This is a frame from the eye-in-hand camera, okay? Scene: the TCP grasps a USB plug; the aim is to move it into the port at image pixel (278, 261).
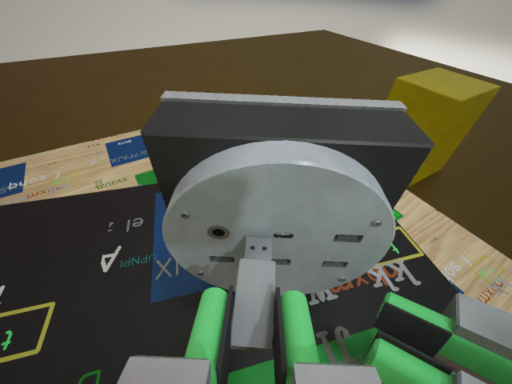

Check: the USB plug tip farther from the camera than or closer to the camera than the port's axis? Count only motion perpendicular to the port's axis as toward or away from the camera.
Closer

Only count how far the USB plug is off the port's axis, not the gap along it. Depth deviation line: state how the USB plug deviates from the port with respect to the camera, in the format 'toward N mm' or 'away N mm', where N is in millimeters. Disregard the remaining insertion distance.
toward 23.7 mm

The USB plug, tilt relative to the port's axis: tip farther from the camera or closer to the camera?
Closer

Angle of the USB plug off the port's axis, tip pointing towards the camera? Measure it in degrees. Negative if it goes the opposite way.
4.6

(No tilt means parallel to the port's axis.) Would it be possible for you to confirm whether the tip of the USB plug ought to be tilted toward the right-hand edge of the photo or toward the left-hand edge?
It ought to be tilted toward the left-hand edge.
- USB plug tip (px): (259, 239)
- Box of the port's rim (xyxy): [266, 258, 290, 264]
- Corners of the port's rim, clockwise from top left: (266, 258), (290, 259), (289, 264), (266, 263)
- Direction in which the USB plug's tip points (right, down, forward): [0.08, -0.75, 0.65]
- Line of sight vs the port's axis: 60.3°
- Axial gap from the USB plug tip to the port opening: 2.0 mm
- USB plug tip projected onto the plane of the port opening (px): (259, 235)
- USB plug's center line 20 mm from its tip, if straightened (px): (258, 280)
